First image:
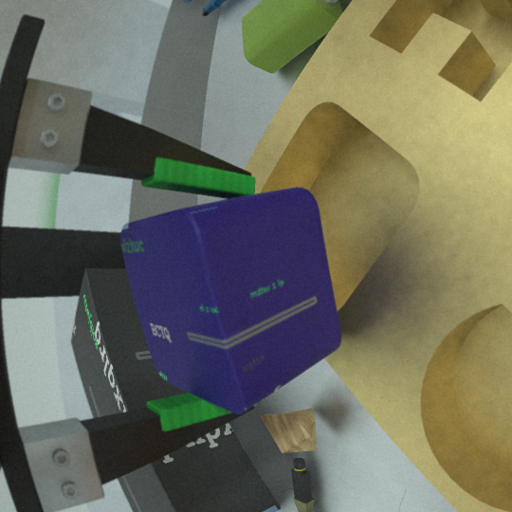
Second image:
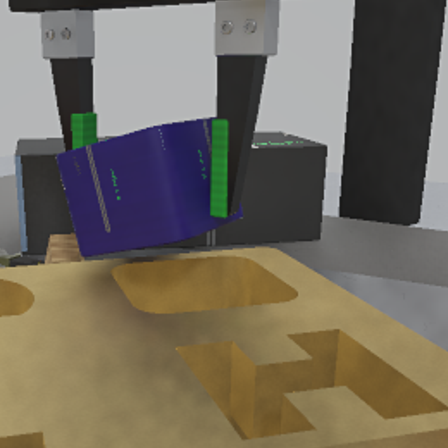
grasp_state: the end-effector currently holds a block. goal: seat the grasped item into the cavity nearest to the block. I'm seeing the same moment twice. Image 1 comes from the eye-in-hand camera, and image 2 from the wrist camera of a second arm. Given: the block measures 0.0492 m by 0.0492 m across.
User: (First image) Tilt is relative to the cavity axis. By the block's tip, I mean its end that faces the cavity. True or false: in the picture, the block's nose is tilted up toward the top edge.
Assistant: True
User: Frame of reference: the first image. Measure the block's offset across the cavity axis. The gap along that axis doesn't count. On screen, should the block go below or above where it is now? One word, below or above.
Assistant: above
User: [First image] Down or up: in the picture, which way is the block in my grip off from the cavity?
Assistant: down
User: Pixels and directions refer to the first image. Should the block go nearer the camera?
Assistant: Yes
